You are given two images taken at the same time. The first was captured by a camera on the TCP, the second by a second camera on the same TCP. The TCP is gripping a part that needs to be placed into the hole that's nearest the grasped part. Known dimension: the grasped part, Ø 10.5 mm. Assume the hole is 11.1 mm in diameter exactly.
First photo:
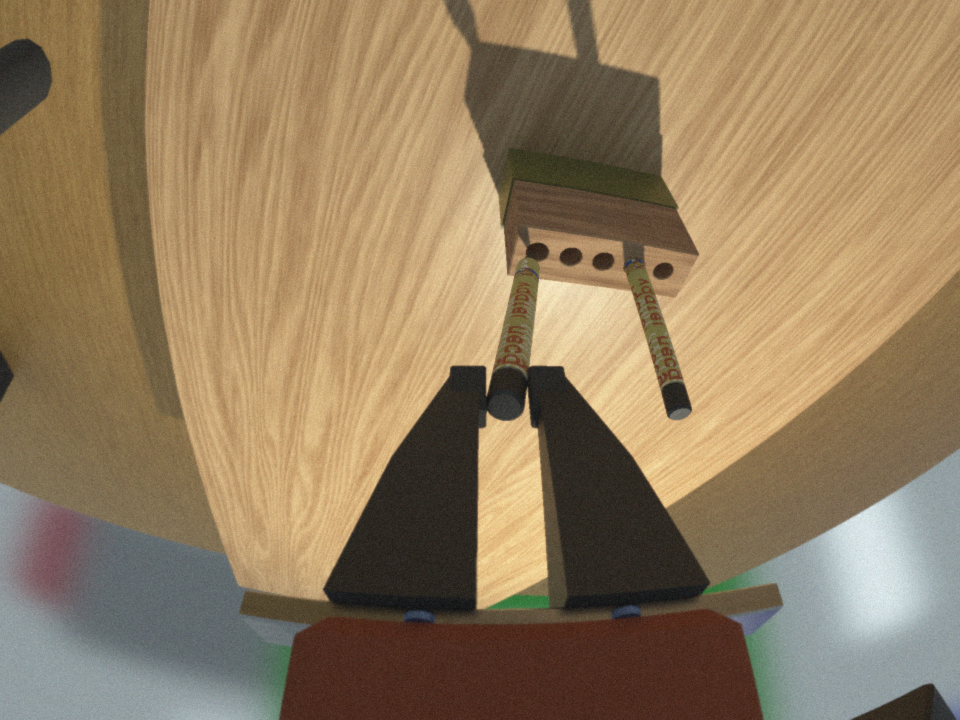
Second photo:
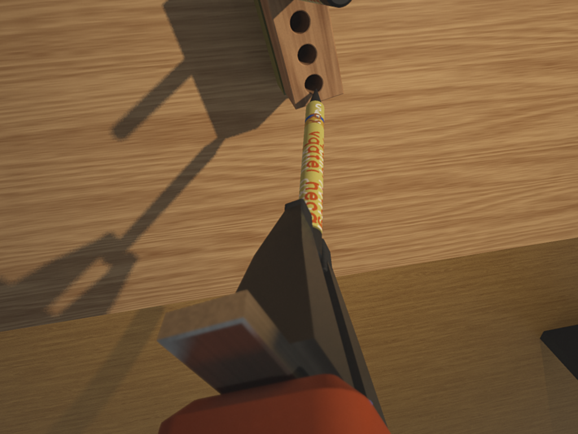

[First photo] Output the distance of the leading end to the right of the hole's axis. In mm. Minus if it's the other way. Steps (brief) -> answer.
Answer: Leading end at [530, 253], hole at [537, 252]
Gap along the axis ≈ 0.3 mm
Pushed straight in, it lands at [530, 252]
Its miss has a component of 6.7 px to the left
Scale that way ≈ 2.09 px/mm
Offset = 6.7 / 2.09 = 3.2 mm
Answer: -3.2
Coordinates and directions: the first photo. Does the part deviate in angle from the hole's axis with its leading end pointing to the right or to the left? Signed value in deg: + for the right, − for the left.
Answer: 5
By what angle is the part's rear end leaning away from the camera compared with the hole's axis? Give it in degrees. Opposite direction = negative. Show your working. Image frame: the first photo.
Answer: Leading end at [530, 253]
50 mm back along its center line: [523, 295]
If it were straight, that would be at [540, 329]
The difference has a component of 30.6 px nearer to the camera
At about 1.77 px/mm, that's 30.6 / 1.77 = 17.3 mm
Its rear end leans asin(17.3 / 50) = 20° that way, so its leading end points further from the camera
Answer: -20
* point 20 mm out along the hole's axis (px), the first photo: [541, 279]
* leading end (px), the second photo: [316, 89]
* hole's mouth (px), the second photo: [313, 84]
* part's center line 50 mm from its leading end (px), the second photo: [313, 140]
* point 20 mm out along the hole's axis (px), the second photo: [321, 92]
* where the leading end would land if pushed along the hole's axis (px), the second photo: [315, 89]
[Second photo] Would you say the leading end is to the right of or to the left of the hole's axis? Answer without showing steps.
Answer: right
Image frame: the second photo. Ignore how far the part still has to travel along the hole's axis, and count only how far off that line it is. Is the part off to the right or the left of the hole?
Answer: It's off to the right.
